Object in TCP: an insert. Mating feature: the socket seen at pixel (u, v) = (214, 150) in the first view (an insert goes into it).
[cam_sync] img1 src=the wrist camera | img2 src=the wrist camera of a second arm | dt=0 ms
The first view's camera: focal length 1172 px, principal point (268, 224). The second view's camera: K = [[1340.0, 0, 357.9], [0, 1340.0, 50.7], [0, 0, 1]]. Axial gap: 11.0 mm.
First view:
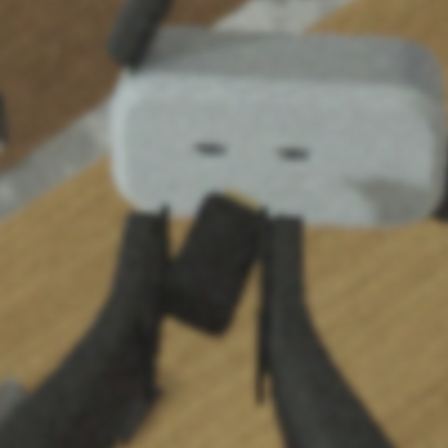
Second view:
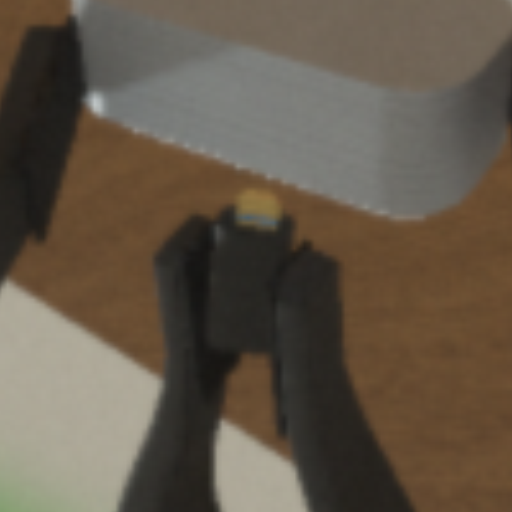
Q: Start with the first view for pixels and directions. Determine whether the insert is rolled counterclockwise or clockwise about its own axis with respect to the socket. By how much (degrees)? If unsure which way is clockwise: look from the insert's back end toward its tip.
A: Unclear from this view: probably between 29° clockwise and 6° counterclockwise. I'd look again from closer, or from another side.

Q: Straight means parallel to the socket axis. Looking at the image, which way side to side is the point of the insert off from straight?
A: Right

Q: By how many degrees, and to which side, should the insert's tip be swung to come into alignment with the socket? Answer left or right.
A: 7 degrees, left
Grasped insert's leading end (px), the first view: (242, 197)
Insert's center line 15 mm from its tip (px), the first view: (214, 262)
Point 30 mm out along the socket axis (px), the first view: (184, 277)
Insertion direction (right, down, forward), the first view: [0.08, -0.56, 0.83]
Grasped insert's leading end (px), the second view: (260, 195)
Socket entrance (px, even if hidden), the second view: (218, 109)
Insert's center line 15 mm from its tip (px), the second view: (248, 283)
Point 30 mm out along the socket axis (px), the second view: (226, 301)
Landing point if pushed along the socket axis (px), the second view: (258, 119)
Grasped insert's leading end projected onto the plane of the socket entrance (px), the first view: (250, 155)

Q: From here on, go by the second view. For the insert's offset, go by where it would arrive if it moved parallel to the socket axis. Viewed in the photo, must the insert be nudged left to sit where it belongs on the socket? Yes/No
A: Yes
